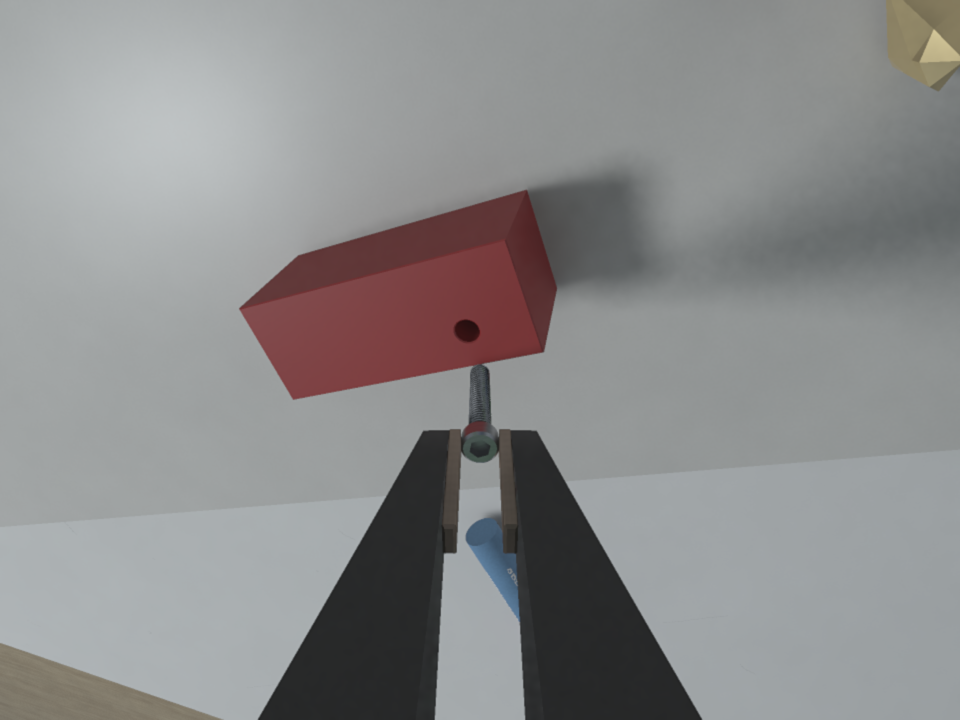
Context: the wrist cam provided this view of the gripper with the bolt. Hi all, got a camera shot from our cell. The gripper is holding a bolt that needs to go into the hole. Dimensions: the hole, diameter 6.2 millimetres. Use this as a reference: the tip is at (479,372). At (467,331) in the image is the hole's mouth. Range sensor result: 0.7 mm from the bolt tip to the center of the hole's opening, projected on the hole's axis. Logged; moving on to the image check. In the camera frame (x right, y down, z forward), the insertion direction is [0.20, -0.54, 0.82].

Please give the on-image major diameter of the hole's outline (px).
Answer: 26

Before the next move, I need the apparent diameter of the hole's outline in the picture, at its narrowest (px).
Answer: 21

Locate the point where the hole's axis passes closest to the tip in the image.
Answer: (466,332)

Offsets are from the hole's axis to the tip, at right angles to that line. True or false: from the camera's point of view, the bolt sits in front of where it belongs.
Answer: False

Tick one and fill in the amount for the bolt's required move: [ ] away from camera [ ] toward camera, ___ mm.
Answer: Toward camera, 9.5 mm

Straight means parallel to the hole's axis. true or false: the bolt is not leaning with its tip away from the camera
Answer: false

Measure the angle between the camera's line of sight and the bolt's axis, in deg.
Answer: 28.1

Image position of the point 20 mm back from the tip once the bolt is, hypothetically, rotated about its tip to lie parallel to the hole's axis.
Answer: (462,422)

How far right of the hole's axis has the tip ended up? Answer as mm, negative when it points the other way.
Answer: +6.5

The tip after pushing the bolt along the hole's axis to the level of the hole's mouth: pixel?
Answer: (480,370)

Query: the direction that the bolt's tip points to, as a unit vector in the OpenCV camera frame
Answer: [0.00, -0.45, 0.89]
